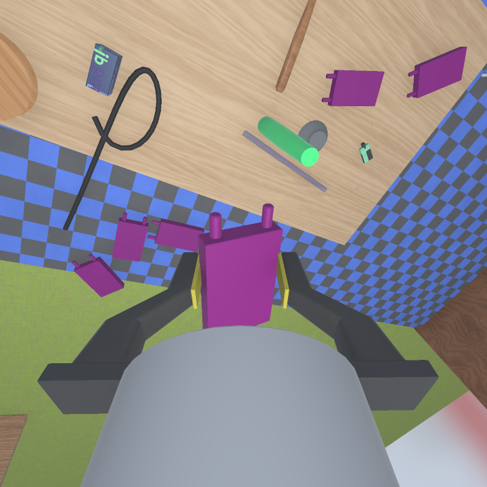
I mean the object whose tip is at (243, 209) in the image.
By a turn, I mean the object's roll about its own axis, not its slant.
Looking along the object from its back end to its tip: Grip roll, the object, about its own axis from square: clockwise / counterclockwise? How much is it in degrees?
25° clockwise
